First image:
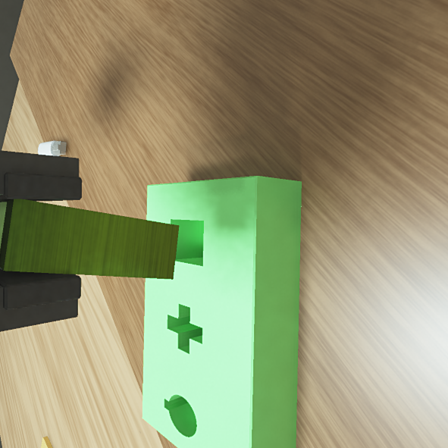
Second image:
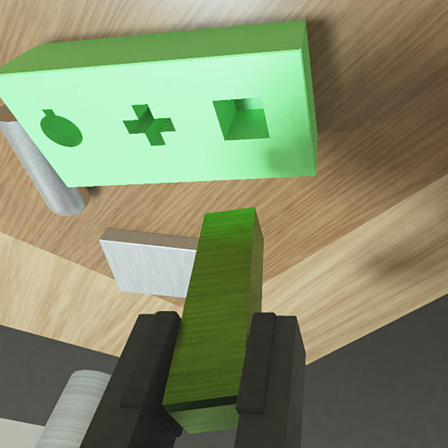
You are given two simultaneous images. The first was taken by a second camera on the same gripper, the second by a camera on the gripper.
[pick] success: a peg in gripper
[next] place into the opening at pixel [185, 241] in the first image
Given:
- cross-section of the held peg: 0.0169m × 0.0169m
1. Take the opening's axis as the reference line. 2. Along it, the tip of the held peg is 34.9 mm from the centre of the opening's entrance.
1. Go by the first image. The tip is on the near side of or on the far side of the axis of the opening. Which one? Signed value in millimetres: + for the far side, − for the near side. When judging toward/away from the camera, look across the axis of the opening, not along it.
-20
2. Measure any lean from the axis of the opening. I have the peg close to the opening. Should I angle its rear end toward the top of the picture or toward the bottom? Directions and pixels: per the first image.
Bottom
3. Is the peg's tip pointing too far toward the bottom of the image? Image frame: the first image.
Yes
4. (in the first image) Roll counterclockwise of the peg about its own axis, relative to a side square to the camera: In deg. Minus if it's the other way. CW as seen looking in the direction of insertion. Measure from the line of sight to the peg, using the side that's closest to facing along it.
-2
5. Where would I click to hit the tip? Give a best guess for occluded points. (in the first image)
(160, 249)
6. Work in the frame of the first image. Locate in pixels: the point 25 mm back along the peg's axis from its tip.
(97, 242)
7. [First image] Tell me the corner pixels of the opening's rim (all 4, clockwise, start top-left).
(170, 219), (204, 220), (203, 266), (169, 260)
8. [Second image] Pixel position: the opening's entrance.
(242, 120)
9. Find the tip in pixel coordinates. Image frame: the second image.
(235, 224)
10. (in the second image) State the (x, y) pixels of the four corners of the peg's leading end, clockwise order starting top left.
(209, 212), (252, 207), (260, 235), (220, 240)
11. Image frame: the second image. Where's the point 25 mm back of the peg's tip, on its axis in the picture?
(227, 290)
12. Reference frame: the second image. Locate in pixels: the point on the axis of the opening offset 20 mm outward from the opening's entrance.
(230, 152)
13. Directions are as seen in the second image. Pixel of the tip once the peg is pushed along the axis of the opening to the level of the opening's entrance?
(252, 159)
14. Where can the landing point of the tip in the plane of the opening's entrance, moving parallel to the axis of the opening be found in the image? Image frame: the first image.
(226, 245)
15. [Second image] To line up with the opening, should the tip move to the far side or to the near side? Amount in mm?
19 mm to the near side
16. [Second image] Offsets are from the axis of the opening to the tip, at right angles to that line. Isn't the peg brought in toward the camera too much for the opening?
No
